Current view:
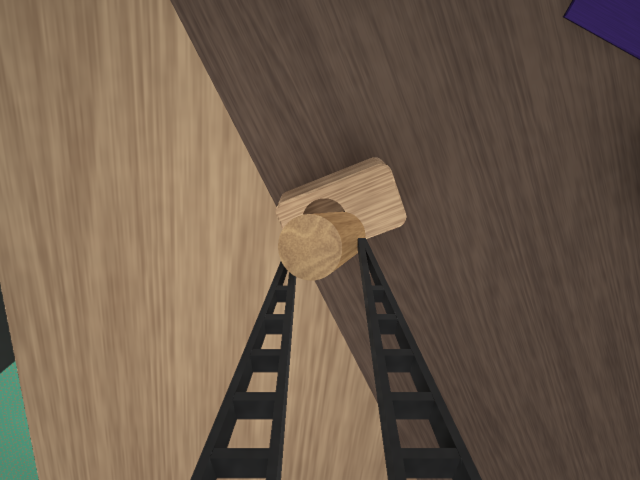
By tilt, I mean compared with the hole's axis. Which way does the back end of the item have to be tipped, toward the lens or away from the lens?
Away from the lens
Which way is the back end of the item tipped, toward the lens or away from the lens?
Toward the lens
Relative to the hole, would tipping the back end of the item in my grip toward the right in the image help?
Yes
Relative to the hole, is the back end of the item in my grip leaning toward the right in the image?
No
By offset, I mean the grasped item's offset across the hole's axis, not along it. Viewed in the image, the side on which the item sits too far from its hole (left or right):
Right
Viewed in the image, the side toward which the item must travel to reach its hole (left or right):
Left
